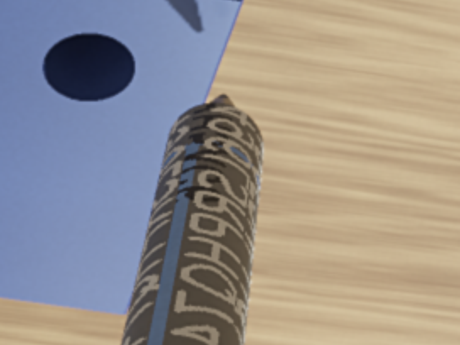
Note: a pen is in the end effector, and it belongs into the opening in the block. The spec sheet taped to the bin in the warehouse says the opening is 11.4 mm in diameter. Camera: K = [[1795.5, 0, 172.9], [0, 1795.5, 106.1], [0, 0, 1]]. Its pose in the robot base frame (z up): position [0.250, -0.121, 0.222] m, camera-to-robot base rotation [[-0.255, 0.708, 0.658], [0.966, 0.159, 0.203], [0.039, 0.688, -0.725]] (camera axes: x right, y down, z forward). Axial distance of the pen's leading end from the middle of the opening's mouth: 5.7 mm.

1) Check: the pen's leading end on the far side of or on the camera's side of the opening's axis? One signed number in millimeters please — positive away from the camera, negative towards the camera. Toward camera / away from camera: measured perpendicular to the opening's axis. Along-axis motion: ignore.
1
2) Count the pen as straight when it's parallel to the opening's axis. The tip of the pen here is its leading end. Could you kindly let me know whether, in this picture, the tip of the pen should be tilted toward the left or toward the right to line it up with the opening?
The tip should be tilted toward the left.
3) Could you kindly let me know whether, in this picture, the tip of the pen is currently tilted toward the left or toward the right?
The tip is tilted toward the right.
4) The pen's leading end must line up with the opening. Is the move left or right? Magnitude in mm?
16 mm left
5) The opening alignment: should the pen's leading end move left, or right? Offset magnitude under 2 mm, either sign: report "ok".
left
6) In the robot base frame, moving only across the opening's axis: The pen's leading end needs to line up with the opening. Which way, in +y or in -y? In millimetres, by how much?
16 mm -y
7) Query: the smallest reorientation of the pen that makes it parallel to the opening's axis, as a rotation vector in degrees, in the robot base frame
[-12, 19, 0]
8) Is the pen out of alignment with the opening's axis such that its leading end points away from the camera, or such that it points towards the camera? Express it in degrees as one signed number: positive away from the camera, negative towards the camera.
22
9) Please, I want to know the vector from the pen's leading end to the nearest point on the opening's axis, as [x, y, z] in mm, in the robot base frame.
[3.8, -15.6, 0.0]
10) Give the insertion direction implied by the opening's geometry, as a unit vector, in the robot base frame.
[0.00, 0.00, -1.00]
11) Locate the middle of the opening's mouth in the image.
(89, 67)
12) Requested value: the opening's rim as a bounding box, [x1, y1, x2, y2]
[42, 32, 135, 101]
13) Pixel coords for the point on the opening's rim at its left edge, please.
(42, 70)
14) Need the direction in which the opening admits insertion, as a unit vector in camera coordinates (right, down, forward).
[-0.04, -0.69, 0.72]
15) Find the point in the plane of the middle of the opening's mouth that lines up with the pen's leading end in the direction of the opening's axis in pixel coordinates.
(220, 66)
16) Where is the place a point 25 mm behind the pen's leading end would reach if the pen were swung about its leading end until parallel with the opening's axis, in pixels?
(236, 253)
